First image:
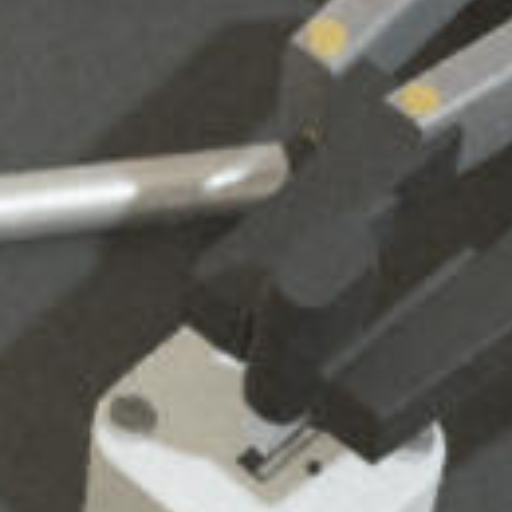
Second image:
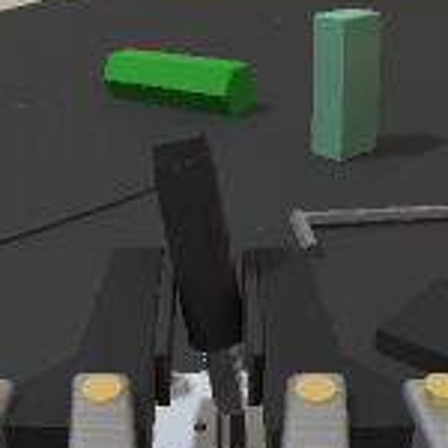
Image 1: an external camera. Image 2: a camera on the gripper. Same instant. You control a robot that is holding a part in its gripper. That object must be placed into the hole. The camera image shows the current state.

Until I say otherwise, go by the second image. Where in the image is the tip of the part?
[230, 397]
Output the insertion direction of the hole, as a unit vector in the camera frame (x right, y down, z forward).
[0.04, 0.86, 0.51]
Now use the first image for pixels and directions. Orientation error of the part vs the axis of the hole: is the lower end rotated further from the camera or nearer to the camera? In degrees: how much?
Further, 12°
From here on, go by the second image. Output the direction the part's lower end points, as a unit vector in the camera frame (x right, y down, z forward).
[0.18, 0.92, 0.36]
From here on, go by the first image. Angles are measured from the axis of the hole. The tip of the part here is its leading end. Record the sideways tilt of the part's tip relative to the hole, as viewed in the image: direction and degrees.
Left, 2°
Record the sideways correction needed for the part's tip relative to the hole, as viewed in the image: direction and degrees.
Right, 2°
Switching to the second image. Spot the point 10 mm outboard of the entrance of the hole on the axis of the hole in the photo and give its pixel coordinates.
[230, 379]
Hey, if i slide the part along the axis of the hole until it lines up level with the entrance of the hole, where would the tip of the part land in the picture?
[231, 427]
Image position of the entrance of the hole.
[231, 427]
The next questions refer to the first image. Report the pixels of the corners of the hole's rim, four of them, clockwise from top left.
[233, 460], [300, 402], [330, 426], [262, 484]
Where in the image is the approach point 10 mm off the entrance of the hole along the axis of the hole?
[289, 396]
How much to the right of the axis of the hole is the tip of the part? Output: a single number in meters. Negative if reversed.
0.000
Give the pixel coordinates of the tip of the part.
[286, 413]
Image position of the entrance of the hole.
[281, 443]
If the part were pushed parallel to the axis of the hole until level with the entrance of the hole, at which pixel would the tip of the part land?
[281, 443]
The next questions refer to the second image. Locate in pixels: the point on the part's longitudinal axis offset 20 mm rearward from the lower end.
[208, 285]
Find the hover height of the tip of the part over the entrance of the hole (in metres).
0.006 m
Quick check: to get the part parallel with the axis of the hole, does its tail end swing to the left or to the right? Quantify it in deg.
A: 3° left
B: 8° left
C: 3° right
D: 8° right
D
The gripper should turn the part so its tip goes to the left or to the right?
So the tip goes to the left.
